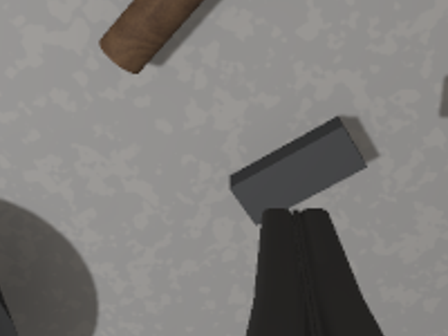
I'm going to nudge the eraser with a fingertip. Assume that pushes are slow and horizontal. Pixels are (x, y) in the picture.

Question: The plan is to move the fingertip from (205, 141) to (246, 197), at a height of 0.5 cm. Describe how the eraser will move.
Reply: It slides, and turns counterclockwise by about 30° (seen from above).
